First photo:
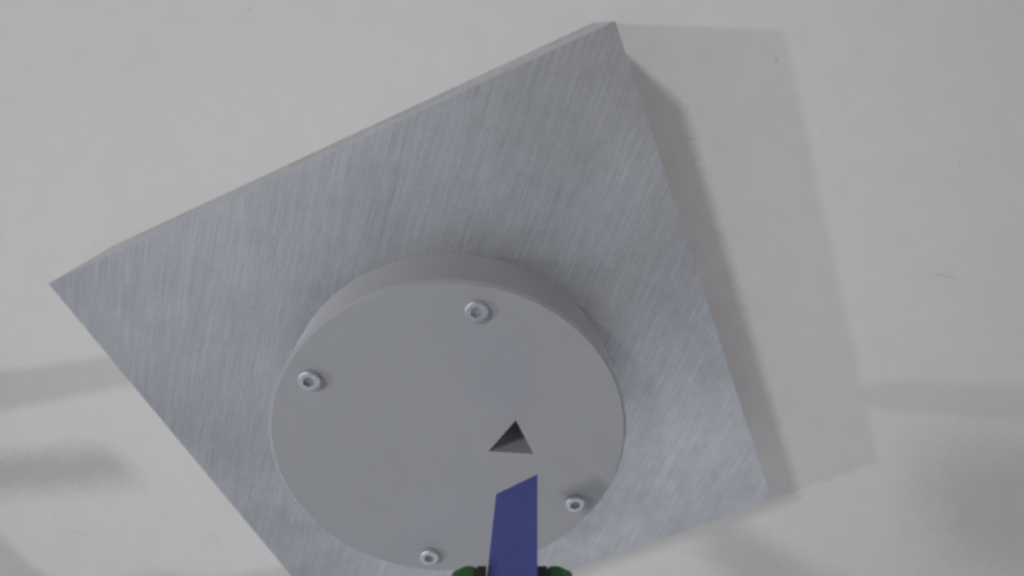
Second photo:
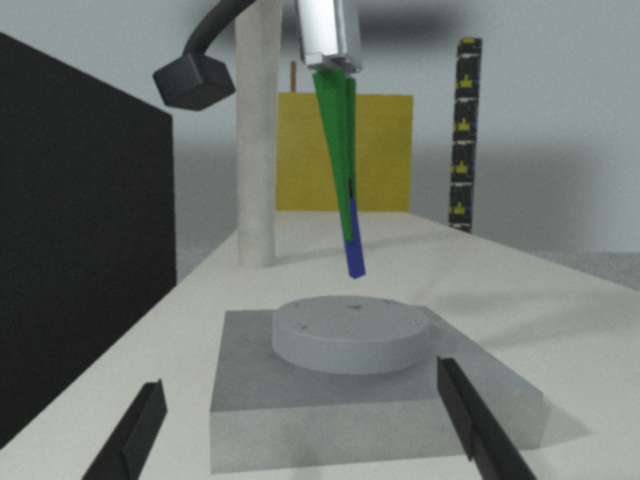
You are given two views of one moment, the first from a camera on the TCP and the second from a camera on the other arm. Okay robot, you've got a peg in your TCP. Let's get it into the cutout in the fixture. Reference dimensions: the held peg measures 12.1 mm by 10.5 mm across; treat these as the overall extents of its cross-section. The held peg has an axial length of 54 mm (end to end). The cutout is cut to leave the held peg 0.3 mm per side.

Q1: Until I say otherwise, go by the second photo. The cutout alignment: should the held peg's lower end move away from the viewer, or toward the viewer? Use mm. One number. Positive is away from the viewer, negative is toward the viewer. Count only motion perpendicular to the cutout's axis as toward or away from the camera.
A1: -1.6
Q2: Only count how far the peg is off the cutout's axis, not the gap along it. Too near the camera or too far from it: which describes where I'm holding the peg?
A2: Too far from it.
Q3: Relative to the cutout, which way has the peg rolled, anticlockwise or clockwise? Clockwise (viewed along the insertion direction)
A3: clockwise
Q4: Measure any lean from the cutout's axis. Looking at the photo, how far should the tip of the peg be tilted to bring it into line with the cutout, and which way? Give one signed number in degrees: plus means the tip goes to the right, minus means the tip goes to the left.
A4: -10°
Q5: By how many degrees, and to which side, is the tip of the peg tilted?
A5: 10° to the right
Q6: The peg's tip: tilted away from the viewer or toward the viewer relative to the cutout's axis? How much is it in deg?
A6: away, 4°
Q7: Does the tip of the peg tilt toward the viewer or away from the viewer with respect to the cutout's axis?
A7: away
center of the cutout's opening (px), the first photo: [512, 441]
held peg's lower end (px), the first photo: [523, 494]
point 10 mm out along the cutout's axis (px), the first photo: [514, 465]
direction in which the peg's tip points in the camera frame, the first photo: [0.04, -0.25, 0.97]
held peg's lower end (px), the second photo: [356, 276]
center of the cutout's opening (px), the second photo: [355, 307]
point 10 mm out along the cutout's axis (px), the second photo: [355, 293]
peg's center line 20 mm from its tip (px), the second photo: [352, 248]
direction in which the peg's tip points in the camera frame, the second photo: [0.16, 0.97, 0.18]
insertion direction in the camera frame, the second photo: [-0.01, 0.99, 0.13]
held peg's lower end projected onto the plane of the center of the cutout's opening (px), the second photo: [355, 306]
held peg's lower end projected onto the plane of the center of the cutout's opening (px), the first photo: [518, 441]
